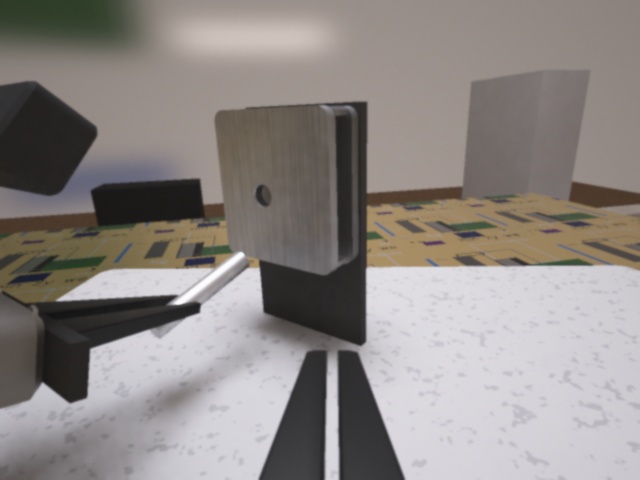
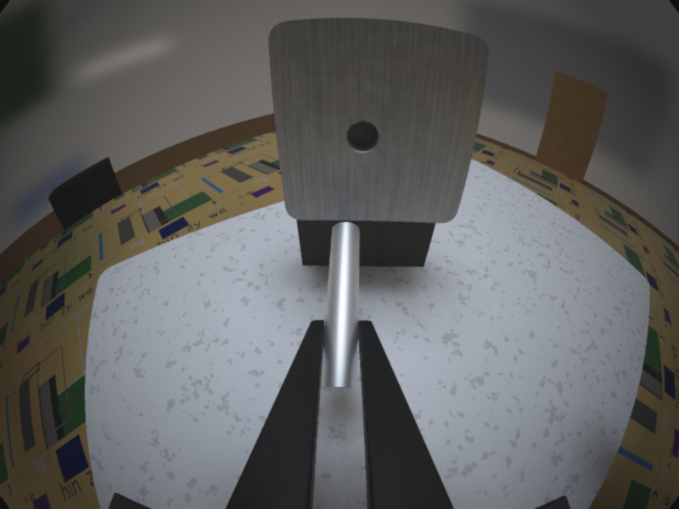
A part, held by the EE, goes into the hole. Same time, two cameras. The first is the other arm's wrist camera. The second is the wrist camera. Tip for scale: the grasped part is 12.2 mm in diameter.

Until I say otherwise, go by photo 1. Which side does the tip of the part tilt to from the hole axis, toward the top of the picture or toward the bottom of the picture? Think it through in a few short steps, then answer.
Tip at (242, 259)
50 mm back along its center line: (177, 311)
If it were straight, that would be at (170, 288)
The difference has a component of 24.9 px toward the bottom of the picture
At about 1.88 px/mm, that's 24.9 / 1.88 = 13.2 mm
Its tail end leans asin(13.2 / 50) = 15° that way, so its tip points toward the top of the picture
Answer: Up

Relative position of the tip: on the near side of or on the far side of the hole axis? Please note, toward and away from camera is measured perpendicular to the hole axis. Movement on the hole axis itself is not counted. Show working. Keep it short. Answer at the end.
Photo 1: tip at (242, 259), hole at (262, 195)
Photo 2: tip at (345, 230), hole at (363, 136)
Let g be the gap along the axis, d the offset away from photo 1's camera, and s the offset downward in photo 1
s ≈ 33.5 mm
In photo 1 it looks 21.9 mm out along the axis: 0.72 g + 0.69 d - 0.07 s = 21.9
In photo 2 it looks -14.7 mm across the axis (right is positive): -0.99 d + 0.13 s = -14.7
Solving: g = 15.2 mm, d = 19.2 mm
Answer: Far side

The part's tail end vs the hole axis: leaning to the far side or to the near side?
Far side
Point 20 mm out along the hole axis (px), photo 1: (237, 201)
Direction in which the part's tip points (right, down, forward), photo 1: [0.56, -0.53, 0.63]
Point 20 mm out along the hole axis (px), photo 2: (366, 152)
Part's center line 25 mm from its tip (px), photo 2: (343, 282)
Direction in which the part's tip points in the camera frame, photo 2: [0.05, -0.85, 0.52]
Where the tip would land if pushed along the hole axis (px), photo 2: (346, 212)
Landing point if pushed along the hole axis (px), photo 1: (259, 253)

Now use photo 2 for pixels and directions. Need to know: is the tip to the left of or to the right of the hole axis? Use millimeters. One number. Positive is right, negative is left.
-9.2

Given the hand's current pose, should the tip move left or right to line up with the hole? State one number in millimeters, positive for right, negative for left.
9.2

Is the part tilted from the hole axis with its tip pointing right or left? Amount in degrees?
2 degrees right

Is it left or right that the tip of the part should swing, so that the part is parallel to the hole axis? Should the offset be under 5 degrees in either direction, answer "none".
none
